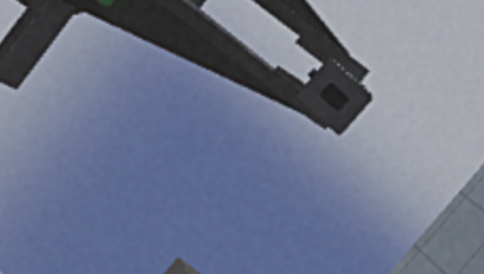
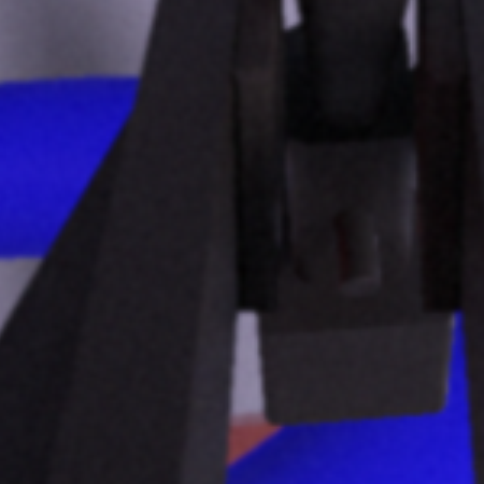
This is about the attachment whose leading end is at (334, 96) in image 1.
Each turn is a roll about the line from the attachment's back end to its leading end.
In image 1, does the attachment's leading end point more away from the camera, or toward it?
toward

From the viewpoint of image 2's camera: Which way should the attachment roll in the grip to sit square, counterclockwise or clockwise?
clockwise

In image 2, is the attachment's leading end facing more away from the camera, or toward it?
away

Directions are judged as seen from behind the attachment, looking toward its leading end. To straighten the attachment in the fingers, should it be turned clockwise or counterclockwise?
clockwise

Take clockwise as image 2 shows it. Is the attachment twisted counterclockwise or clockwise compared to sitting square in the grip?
counterclockwise
